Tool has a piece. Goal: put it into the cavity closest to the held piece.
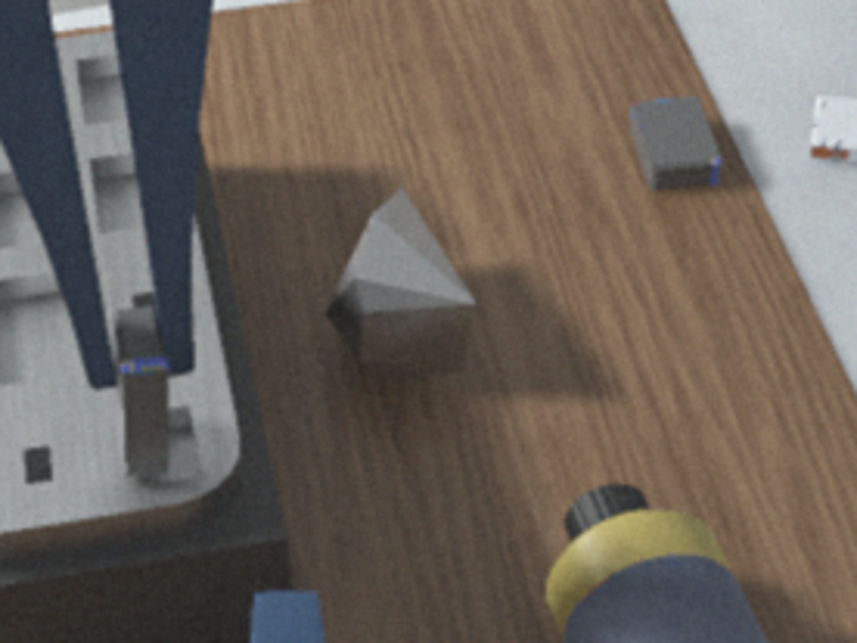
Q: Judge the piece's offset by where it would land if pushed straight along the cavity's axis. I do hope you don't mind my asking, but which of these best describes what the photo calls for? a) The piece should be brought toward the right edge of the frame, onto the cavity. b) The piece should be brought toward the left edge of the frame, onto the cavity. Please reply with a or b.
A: a
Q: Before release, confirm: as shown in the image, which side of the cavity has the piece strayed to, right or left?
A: Left
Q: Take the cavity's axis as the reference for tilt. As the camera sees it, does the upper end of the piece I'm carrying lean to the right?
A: Yes
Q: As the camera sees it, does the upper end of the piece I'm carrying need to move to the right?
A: No
